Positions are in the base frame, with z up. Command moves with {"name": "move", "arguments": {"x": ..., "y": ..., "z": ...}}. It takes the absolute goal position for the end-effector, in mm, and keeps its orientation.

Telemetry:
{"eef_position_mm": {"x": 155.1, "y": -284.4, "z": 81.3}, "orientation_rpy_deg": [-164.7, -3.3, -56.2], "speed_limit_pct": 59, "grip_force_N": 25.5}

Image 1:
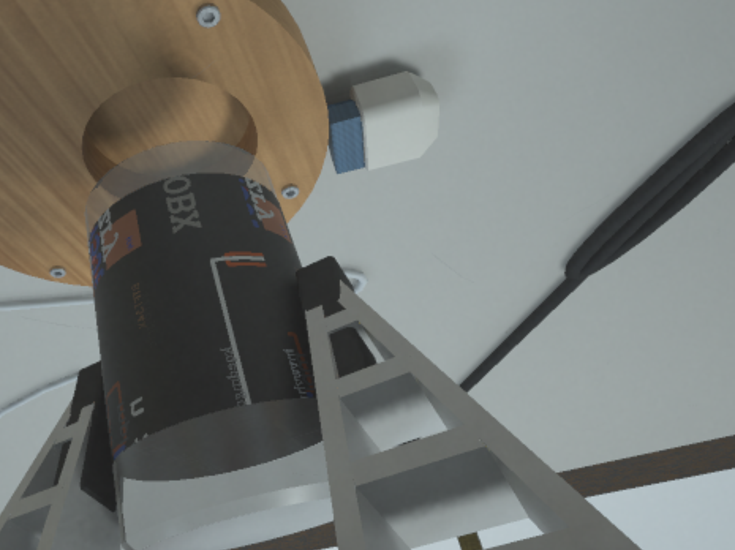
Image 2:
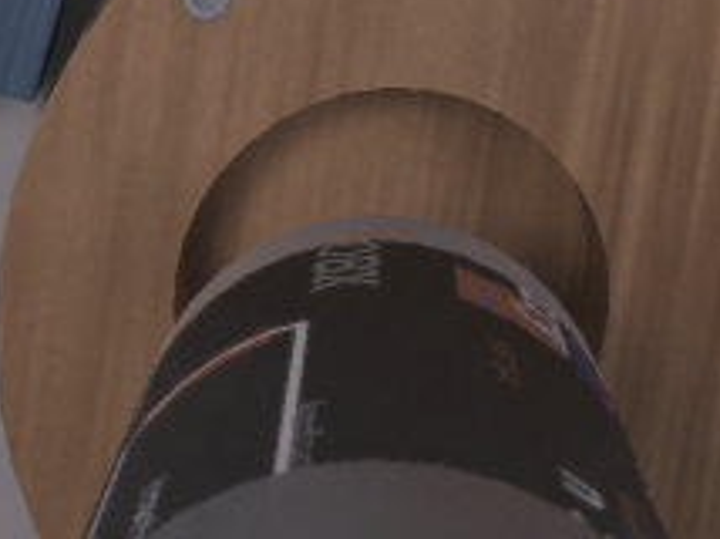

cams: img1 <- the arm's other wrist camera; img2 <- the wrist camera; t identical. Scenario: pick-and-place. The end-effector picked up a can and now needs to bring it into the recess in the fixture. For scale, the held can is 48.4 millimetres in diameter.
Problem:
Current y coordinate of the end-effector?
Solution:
-284.4
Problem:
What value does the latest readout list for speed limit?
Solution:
59%
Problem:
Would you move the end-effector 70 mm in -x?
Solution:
{"name": "move", "arguments": {"x": 85.1, "y": -284.4, "z": 81.3}}
